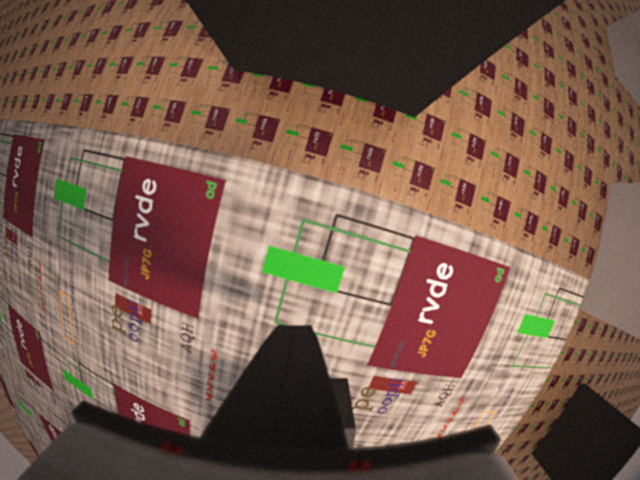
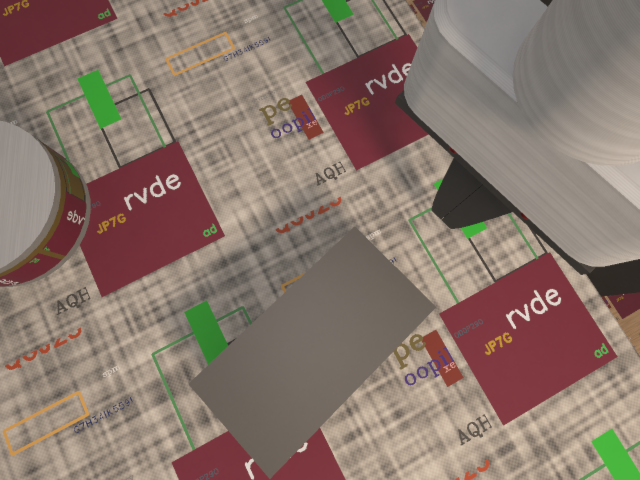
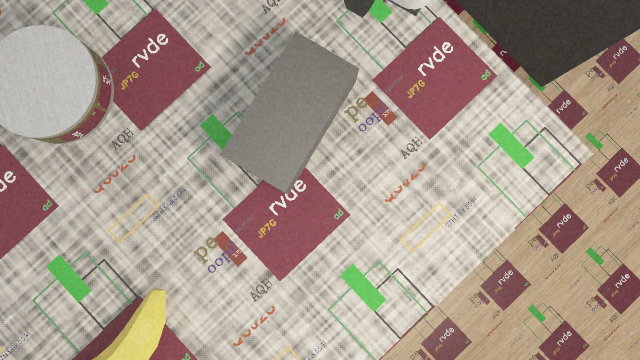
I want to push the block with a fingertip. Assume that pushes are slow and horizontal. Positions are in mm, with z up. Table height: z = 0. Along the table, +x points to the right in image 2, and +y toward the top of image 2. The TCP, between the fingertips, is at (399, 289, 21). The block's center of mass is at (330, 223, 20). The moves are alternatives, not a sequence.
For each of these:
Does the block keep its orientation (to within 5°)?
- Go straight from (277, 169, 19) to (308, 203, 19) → Yes
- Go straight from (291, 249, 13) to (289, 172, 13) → No
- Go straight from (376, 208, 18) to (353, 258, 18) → No
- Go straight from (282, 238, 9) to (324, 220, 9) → No
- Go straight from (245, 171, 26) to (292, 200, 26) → Yes
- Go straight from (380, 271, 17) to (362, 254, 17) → Yes
